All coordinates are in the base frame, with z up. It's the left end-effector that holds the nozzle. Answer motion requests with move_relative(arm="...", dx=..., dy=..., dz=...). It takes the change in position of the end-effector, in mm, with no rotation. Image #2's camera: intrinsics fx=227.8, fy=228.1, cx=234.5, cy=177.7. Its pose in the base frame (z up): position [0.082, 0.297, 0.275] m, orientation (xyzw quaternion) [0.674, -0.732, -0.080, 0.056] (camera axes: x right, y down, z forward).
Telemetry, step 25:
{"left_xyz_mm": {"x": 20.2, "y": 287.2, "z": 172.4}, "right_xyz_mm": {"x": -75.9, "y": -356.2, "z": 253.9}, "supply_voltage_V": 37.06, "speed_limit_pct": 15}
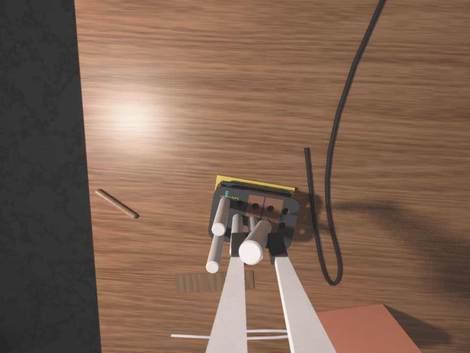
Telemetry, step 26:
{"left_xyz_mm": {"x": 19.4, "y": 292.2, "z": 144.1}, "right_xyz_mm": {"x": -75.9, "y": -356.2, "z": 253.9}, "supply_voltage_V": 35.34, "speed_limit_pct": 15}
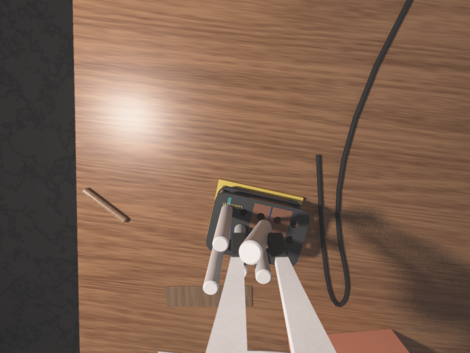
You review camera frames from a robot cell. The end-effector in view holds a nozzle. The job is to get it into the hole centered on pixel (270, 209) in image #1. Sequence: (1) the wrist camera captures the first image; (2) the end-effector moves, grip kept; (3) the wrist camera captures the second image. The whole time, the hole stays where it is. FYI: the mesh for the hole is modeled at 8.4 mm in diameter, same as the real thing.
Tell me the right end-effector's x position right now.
-75.9 mm
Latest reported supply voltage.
35.34 V
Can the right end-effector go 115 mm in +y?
move_relative(arm="right", dx=0.0, dy=115.0, dz=0.0)
